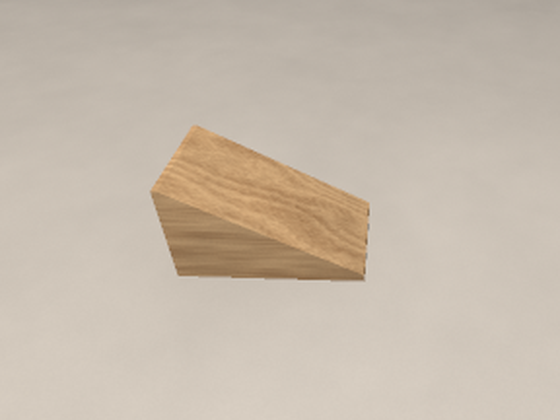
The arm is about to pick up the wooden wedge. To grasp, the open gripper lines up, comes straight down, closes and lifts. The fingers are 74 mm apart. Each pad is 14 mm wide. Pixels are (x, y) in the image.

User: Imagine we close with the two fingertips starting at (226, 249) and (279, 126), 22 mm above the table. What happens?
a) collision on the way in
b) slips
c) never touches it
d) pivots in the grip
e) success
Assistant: e
